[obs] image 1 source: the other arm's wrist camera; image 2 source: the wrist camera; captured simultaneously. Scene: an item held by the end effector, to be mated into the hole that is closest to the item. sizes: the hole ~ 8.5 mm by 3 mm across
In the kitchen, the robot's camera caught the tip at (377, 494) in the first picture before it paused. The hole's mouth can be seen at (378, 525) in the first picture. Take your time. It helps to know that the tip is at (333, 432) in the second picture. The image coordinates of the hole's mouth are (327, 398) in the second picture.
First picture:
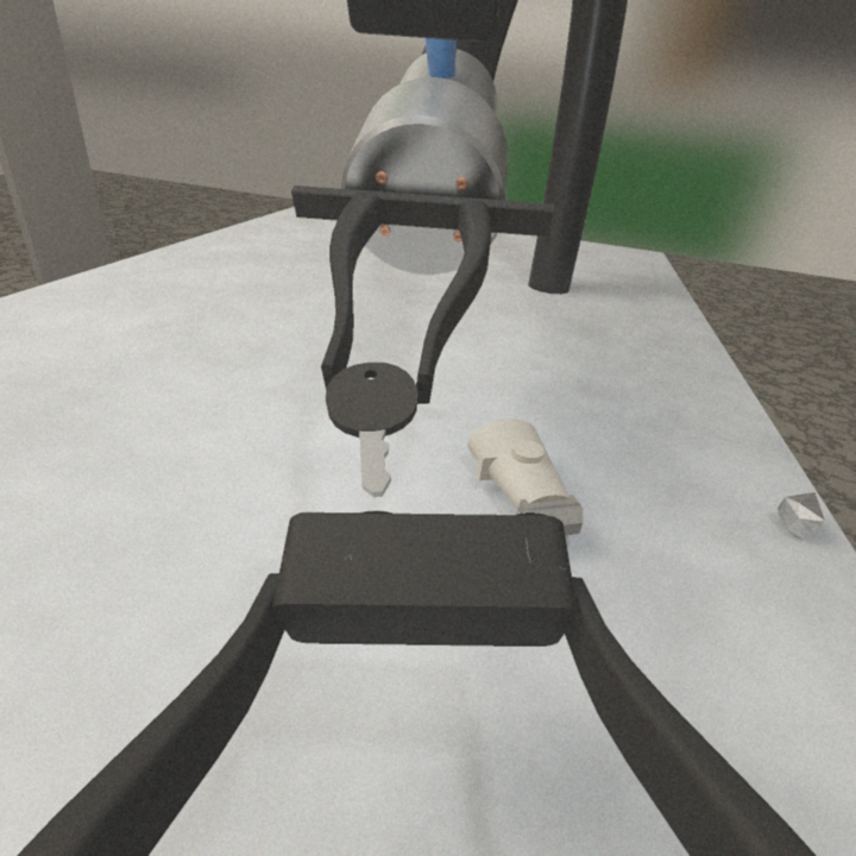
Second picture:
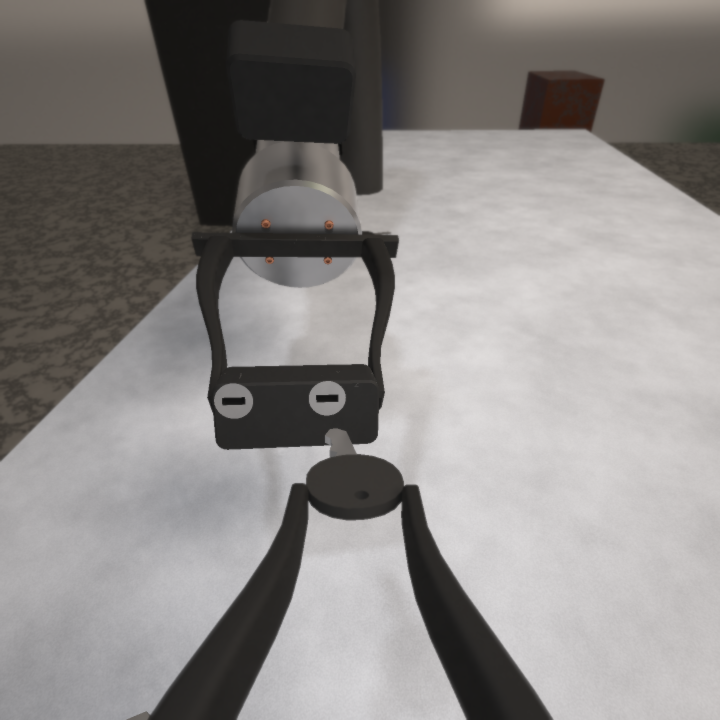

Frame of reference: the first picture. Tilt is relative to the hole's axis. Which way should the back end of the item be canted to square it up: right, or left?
It should be canted right.

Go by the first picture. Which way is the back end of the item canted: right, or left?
It's canted left.

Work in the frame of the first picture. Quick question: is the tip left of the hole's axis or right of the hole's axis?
Left

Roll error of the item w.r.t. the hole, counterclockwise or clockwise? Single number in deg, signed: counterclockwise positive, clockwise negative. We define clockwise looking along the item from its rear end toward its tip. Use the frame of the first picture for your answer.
0

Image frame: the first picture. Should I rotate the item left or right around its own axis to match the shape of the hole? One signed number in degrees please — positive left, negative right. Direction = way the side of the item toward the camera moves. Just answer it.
0

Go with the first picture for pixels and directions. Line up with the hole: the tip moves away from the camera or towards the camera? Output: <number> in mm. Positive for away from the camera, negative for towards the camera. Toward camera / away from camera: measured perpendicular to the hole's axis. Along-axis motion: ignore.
-7.9

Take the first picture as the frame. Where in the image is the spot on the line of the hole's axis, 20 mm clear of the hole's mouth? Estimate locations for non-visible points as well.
(383, 455)

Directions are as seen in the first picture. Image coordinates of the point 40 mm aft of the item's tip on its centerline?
(371, 383)

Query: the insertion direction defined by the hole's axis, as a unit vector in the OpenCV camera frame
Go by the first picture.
[-0.01, 0.78, -0.62]

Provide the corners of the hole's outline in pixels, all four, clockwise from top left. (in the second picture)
(316, 395), (338, 394), (338, 401), (316, 402)

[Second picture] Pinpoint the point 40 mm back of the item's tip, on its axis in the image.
(359, 496)

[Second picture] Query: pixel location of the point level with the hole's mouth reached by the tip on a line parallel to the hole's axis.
(331, 417)

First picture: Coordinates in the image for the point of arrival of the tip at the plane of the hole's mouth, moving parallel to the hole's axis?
(374, 540)
